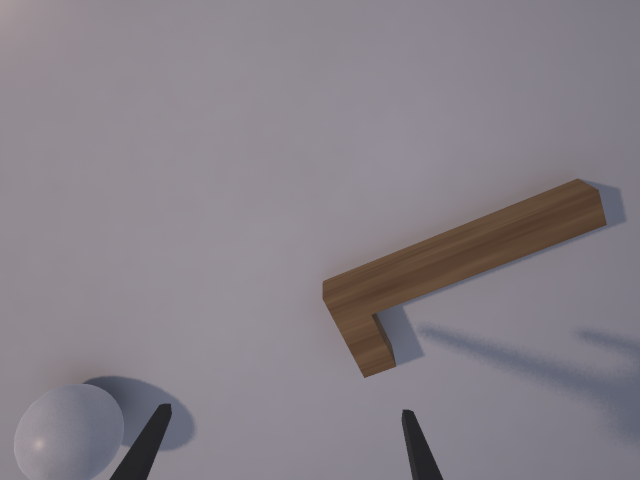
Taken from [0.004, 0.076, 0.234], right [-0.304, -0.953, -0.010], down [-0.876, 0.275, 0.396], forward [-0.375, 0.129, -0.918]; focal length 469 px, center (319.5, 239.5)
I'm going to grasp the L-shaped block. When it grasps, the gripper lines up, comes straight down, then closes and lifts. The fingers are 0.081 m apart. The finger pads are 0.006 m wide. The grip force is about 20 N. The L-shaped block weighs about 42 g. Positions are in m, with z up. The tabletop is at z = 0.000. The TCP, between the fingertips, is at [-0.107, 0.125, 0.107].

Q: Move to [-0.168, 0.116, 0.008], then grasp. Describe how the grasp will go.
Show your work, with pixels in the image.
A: Open fingertips: [280, 359] and [417, 362]
Their height above the table: 0.008 m
Way in: clear.
The fingers overlap it by 0.012 m from their tips.
They only catch its edge, so the first finger pushes it aside.
Answer: A finger catches its edge, and pushes it aside.

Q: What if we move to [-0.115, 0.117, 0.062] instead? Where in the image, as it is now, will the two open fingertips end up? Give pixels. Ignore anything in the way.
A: [227, 343] and [410, 348]

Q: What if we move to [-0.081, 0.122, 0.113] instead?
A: [140, 359] and [394, 365]

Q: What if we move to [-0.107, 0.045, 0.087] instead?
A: [386, 317] and [606, 323]

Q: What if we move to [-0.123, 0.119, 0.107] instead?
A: [205, 438] and [428, 444]

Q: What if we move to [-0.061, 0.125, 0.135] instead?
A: [64, 355] and [376, 363]

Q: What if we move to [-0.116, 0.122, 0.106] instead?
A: [190, 422] and [415, 427]

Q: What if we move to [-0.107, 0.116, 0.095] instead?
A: [204, 378] and [421, 383]

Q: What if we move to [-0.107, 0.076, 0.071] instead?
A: [308, 316] and [507, 321]
